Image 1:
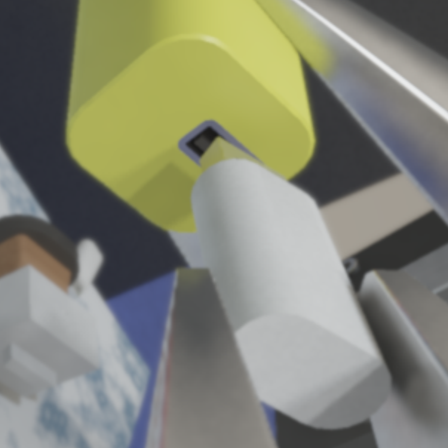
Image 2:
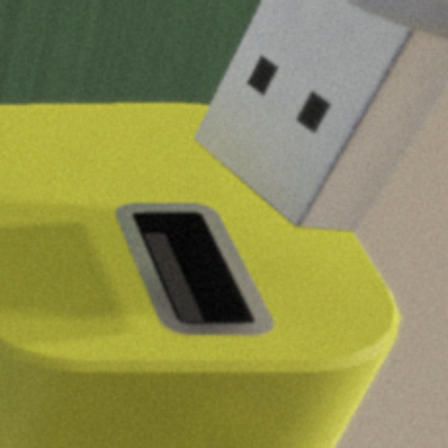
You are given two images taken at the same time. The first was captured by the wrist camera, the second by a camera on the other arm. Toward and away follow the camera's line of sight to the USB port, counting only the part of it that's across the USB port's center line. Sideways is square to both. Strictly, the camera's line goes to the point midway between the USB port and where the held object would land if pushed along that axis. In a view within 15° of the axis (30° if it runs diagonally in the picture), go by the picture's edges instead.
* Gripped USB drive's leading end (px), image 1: [242, 168]
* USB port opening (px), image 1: [223, 158]
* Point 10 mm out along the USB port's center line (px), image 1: [227, 201]
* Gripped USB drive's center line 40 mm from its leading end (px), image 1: [291, 325]
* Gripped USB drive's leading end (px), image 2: [270, 185]
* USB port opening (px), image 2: [190, 265]
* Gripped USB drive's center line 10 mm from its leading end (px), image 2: [359, 24]
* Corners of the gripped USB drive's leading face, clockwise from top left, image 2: [190, 140], [248, 145], [358, 234], [294, 229]
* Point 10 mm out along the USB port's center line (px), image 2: [243, 127]
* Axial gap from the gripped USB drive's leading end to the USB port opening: 6 mm
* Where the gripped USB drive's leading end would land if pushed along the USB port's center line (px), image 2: [237, 261]
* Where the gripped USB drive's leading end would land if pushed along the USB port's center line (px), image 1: [239, 144]
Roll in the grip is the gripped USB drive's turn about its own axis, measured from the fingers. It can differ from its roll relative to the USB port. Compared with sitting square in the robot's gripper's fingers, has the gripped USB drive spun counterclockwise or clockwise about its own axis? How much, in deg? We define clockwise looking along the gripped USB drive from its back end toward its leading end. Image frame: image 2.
Clockwise, 30 degrees
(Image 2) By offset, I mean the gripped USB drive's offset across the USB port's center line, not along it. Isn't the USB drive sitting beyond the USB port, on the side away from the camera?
Yes
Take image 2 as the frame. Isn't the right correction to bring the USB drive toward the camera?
Yes
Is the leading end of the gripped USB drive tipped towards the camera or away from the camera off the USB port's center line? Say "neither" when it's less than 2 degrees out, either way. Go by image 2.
Towards
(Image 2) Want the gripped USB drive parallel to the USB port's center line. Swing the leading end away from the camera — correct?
Yes
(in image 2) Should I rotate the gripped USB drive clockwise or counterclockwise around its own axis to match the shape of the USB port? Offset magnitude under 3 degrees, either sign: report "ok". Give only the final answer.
Clockwise
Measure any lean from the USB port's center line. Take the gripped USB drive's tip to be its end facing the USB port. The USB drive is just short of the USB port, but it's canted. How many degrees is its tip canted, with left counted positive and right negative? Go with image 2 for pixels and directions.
+6°
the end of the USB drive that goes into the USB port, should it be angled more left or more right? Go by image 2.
right
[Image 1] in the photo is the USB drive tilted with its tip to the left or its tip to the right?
left
